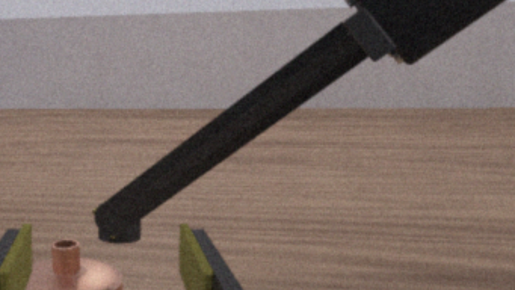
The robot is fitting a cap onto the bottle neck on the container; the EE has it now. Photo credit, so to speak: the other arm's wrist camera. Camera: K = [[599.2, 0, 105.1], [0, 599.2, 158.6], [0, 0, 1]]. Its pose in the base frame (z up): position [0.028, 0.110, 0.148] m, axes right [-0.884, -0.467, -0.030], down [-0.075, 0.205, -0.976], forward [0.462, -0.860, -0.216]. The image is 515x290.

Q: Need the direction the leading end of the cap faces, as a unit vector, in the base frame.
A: [-0.01, 0.09, -1.00]

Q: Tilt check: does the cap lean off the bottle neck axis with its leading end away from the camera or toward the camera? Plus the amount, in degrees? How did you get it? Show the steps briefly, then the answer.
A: If it were straight, the cap would be seen about 70° from end-on
It's seen about 75° from end-on
Its top leans 75 - 70 = 5° away from the camera, so its leading end points toward the camera
Answer: 5° toward

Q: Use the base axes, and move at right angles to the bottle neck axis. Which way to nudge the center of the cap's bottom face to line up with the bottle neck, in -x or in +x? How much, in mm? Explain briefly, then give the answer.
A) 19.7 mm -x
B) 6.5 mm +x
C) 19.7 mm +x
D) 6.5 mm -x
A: Move right ≈ -21.2 mm, along [-0.87, -0.50, 0.00]
Move away from the camera ≈ 2.5 mm, along [0.50, -0.87, 0.00]
x: -21.2 × -0.87 + 2.5 × 0.5 = 19.7 mm
Answer: C

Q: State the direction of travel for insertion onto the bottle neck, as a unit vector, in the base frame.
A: [0.00, 0.00, -1.00]

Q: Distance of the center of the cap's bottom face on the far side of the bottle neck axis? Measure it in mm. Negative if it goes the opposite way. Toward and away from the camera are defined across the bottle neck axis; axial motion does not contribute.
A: -2.5
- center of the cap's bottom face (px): (119, 238)
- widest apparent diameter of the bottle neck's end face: 28 px
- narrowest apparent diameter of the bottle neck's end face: 10 px
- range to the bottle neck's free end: 23.7 cm
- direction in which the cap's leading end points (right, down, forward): [0.00, 0.99, 0.13]
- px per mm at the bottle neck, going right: 2.6
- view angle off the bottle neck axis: 70°
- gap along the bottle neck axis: 2.5 mm
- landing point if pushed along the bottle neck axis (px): (119, 244)
